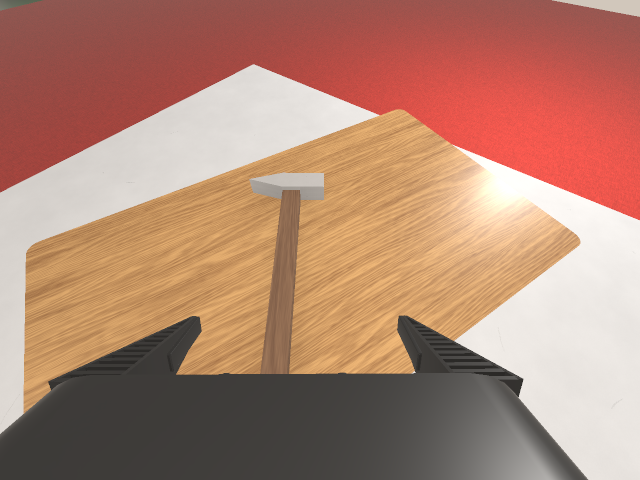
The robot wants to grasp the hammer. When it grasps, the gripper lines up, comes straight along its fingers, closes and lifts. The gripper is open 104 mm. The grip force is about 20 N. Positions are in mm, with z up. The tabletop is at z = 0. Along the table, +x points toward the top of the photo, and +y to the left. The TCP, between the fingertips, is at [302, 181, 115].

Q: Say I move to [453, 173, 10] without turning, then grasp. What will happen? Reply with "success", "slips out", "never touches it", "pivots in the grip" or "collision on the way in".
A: pivots in the grip

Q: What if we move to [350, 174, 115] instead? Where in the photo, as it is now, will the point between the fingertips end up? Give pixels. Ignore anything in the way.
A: [312, 247]

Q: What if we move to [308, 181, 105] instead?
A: [301, 317]

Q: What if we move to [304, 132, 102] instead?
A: [386, 327]

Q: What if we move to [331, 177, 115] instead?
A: [308, 273]

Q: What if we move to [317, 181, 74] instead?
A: [304, 318]

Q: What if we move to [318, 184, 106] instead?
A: [296, 300]

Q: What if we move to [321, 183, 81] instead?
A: [300, 309]
